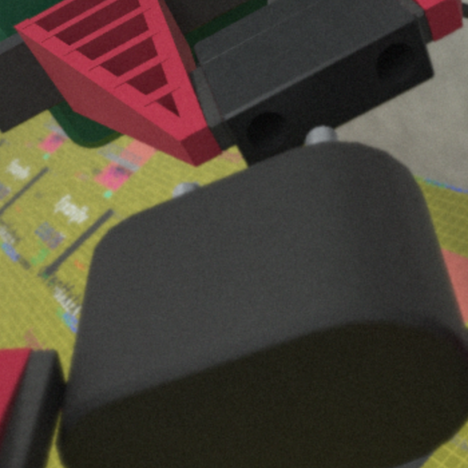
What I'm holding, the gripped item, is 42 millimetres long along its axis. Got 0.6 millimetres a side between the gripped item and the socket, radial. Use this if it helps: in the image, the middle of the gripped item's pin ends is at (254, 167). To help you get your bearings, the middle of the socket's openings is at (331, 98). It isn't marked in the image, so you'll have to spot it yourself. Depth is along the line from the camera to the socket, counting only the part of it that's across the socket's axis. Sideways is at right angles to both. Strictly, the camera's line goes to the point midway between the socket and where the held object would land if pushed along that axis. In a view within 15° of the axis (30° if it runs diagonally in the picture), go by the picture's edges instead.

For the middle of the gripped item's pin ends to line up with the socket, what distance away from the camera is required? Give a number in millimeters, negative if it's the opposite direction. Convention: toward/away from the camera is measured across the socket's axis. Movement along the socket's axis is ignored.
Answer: -0.2
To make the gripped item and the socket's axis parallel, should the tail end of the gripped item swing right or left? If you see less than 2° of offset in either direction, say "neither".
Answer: Right
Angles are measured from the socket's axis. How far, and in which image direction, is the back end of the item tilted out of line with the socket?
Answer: 11° to the left
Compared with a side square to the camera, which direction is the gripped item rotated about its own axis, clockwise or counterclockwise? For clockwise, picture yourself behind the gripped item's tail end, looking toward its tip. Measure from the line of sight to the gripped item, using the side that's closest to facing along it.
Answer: Counterclockwise
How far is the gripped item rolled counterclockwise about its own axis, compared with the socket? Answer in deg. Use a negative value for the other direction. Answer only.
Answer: 1
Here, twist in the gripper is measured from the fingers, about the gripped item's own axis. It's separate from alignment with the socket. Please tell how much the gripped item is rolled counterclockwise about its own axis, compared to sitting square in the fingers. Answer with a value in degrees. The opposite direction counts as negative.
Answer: 23
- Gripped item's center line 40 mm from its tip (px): (266, 413)
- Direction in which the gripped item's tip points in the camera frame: [-0.08, -0.72, 0.69]
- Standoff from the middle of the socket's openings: 5.2 mm
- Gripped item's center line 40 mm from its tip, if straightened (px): (343, 378)
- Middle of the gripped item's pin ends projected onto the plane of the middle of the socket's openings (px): (246, 149)
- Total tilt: 11°
